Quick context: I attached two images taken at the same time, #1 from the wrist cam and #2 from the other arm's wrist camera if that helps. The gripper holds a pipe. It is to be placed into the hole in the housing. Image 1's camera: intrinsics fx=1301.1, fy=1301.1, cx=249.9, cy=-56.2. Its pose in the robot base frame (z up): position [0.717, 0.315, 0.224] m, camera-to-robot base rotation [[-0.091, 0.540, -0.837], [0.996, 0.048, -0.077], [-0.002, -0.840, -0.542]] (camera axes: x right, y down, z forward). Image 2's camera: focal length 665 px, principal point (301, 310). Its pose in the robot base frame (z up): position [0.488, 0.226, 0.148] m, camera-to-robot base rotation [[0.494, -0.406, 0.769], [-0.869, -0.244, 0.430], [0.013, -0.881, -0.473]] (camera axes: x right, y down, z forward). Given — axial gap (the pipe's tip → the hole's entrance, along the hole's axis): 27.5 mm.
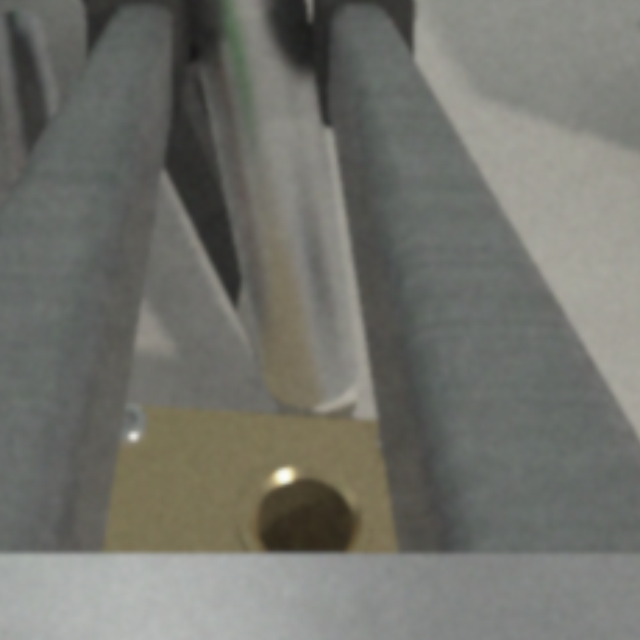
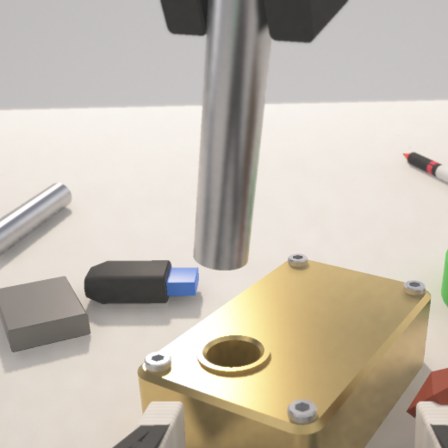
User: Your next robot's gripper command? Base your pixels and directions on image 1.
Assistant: Swing the pipe's upper end 8 degrees to the right, pivoting on its bottom. Shift the pipe 4 mm toward the viewer. Then guide it straight in.
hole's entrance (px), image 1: (305, 517)
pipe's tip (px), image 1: (310, 366)
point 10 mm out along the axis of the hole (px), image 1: (306, 473)
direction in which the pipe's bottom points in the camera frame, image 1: [0.14, 0.83, 0.54]
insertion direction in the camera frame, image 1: [0.00, 0.84, 0.54]
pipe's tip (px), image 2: (220, 257)
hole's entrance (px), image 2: (233, 350)
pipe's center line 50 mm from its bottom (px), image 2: (239, 29)
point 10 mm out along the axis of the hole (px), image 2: (232, 316)
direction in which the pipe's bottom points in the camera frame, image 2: [-0.14, 0.85, 0.52]
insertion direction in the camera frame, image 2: [-0.01, 0.88, 0.47]
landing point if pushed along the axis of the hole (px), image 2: (225, 357)
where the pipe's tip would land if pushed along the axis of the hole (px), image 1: (305, 494)
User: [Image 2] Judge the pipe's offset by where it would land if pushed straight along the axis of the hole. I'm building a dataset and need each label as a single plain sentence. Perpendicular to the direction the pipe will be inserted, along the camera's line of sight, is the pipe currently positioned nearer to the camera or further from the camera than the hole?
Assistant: It is positioned nearer to the camera.
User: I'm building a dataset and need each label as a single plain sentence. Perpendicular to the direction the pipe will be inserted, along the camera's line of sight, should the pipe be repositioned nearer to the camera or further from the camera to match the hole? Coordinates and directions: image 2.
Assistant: It should be repositioned further from the camera.
